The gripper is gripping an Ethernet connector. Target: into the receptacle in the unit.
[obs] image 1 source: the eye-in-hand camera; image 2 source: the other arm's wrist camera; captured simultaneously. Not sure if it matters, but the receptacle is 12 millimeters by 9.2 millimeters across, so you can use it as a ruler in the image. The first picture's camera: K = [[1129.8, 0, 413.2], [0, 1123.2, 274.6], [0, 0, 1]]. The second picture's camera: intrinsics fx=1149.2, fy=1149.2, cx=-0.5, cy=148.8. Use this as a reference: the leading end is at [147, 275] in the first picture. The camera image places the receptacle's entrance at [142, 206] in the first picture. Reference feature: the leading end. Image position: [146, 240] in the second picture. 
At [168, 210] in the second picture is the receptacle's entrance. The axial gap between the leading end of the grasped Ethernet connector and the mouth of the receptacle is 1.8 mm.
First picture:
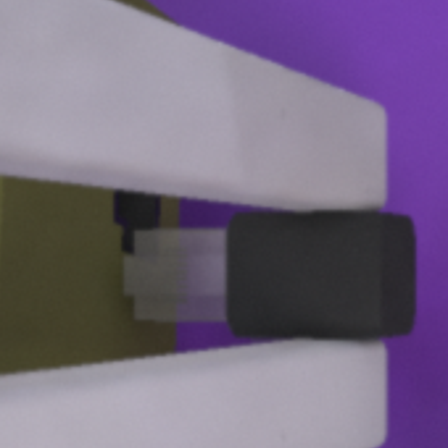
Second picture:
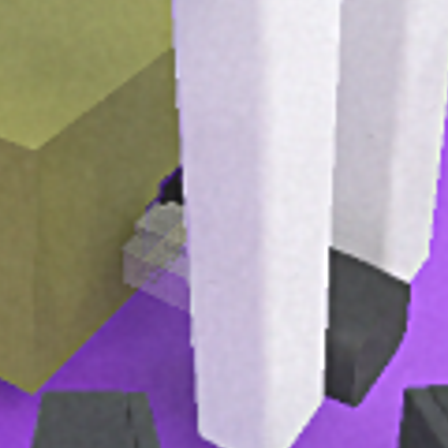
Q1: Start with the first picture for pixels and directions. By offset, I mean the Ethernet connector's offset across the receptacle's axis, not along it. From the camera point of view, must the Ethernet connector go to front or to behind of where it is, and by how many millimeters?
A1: To behind, 4 mm
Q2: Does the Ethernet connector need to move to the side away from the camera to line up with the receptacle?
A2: Yes
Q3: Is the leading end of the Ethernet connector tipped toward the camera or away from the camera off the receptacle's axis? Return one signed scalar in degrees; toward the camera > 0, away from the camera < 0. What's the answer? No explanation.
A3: -2.5
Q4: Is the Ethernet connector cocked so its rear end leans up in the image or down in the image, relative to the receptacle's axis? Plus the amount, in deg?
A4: Down, 4.0 deg
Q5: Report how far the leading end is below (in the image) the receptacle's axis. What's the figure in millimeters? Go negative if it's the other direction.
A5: 9
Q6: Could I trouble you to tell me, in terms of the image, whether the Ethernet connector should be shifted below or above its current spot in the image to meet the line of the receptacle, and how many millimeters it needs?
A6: Above, 9 mm
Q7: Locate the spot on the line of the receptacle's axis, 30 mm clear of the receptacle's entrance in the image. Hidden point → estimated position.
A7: [350, 185]
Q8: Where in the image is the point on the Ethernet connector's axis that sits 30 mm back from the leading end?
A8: [358, 275]
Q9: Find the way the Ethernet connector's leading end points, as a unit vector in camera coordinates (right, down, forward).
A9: [-0.94, 0.00, 0.34]
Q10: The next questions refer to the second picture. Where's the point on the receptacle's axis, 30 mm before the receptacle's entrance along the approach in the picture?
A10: [363, 285]
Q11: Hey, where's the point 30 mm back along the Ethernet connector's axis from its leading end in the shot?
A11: [342, 327]
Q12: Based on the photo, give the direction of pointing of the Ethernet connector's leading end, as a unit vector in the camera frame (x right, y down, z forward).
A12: [-0.75, -0.32, 0.57]
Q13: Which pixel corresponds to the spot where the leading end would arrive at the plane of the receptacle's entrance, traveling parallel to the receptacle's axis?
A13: [135, 236]
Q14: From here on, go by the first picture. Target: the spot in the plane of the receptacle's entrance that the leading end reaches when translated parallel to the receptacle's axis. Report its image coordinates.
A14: [135, 276]
